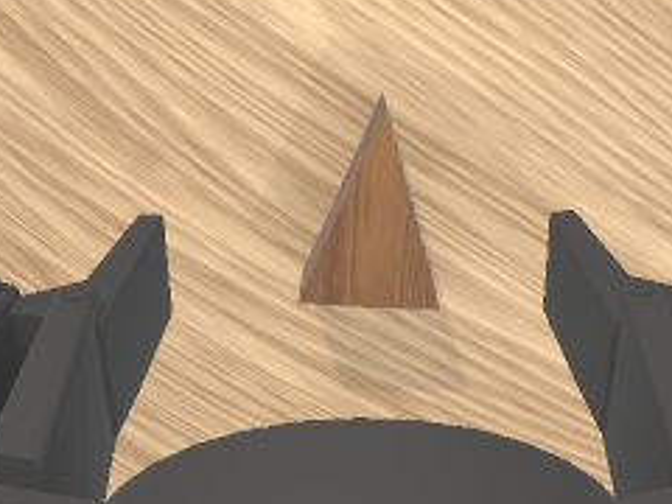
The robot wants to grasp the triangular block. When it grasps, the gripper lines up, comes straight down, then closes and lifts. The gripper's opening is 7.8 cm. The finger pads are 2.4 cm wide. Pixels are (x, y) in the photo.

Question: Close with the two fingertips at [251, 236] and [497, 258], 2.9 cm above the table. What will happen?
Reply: A finger catches its edge, and pushes it aside.
